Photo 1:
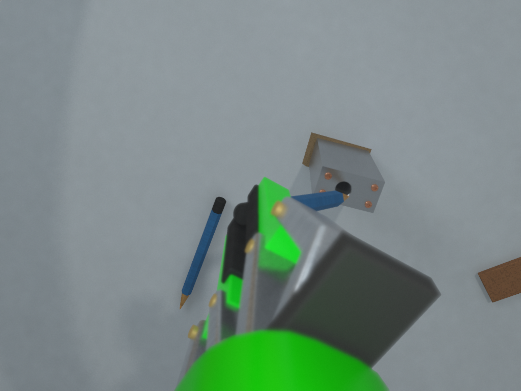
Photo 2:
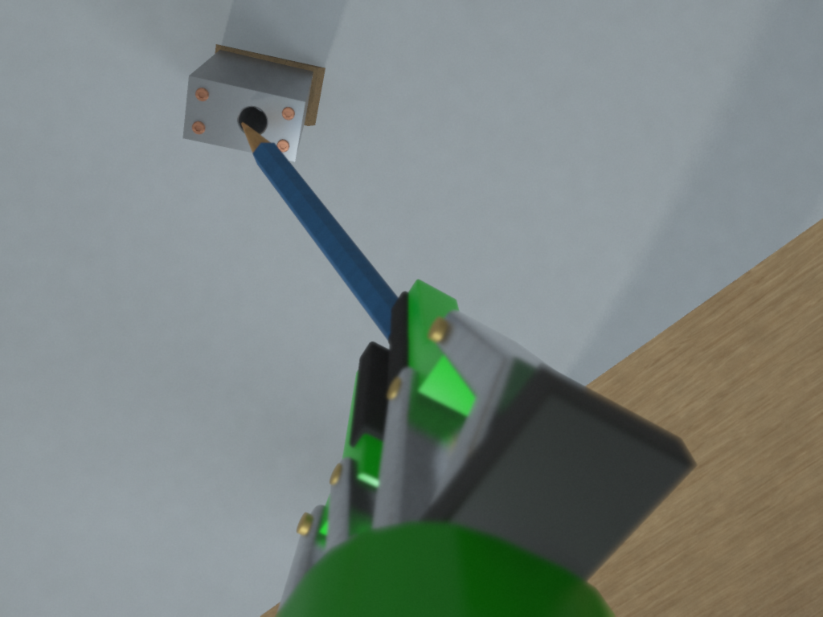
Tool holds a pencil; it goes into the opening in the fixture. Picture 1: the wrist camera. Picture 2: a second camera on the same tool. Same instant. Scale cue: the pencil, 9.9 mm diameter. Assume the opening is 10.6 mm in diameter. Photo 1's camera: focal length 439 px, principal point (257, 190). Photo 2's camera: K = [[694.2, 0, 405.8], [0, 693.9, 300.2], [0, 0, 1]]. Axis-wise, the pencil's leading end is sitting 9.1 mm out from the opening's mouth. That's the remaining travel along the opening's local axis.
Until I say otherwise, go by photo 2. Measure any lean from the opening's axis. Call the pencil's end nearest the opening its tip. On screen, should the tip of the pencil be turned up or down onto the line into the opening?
down
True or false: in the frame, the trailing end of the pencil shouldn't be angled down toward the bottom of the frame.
True
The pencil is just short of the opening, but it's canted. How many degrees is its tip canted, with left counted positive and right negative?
+26°
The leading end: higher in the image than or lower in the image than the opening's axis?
higher
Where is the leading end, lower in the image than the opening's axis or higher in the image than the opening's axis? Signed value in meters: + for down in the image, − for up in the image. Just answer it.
-0.0012
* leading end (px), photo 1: (348, 196)
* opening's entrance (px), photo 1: (343, 189)
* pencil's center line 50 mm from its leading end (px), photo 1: (319, 201)
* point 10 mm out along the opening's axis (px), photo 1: (345, 195)
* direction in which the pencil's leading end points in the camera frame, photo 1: [0.51, -0.05, 0.86]
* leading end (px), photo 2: (242, 123)
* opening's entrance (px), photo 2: (252, 121)
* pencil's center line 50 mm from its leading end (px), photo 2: (298, 196)
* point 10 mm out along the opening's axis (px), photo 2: (249, 127)
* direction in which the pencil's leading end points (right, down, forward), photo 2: [-0.51, -0.63, 0.59]
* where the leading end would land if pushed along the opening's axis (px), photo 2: (245, 118)
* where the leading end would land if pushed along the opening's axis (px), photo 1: (346, 191)
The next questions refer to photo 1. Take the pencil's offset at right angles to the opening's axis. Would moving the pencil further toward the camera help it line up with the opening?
Yes
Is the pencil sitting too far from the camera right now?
Yes
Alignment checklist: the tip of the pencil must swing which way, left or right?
left
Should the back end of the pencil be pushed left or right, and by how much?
Right, 19°
